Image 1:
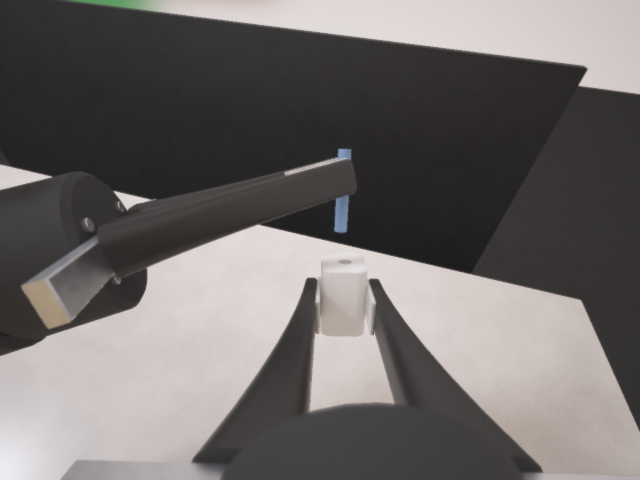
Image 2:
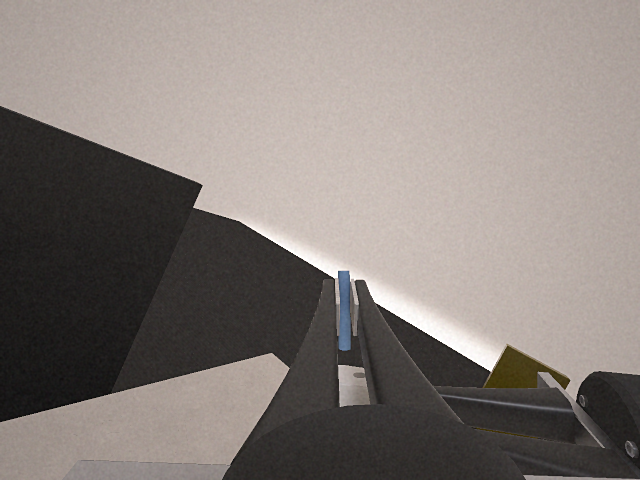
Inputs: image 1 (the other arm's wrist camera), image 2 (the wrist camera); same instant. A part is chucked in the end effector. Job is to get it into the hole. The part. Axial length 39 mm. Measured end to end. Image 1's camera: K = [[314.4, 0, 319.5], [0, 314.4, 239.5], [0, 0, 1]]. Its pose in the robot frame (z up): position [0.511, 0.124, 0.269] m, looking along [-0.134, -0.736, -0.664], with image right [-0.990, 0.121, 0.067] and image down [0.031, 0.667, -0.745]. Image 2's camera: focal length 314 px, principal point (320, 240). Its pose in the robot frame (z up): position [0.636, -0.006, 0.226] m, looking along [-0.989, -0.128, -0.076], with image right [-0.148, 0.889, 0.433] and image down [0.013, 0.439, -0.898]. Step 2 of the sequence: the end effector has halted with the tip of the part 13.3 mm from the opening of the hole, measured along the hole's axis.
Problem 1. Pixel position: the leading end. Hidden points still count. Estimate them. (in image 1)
(340, 231)
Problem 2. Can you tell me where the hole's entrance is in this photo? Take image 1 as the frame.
(345, 261)
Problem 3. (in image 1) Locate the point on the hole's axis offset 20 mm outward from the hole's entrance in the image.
(346, 221)
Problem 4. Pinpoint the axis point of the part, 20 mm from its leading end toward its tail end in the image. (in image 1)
(342, 190)
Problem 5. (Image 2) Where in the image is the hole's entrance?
(359, 375)
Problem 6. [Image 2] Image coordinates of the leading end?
(344, 348)
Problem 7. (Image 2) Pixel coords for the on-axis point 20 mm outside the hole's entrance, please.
(360, 335)
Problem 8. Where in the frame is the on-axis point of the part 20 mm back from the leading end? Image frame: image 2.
(344, 308)
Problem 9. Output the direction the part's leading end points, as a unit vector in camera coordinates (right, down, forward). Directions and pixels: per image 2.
[0.01, 1.00, -0.02]
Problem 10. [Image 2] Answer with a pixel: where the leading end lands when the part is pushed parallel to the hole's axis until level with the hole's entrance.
(344, 374)
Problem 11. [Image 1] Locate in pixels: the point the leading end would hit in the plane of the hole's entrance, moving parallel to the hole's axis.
(339, 256)
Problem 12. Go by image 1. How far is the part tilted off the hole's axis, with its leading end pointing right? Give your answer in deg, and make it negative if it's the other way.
-1.3
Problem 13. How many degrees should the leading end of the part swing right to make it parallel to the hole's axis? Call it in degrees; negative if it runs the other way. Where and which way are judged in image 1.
1.3
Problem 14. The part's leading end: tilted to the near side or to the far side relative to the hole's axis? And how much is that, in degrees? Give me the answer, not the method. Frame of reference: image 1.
2.1° to the near side
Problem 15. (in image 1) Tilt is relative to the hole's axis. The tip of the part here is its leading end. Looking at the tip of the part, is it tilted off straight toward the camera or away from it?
Toward
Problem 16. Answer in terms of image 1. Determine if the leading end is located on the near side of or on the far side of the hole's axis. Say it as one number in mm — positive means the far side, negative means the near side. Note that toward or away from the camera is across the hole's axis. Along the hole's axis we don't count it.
7.3
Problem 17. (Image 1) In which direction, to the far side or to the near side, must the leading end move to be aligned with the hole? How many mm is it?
7.3 mm to the near side
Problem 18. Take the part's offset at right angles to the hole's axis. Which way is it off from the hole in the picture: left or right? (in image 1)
Left
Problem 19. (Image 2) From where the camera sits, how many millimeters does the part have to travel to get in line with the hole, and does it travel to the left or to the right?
7.7 mm, to the right
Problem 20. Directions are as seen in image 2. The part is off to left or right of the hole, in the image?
Left
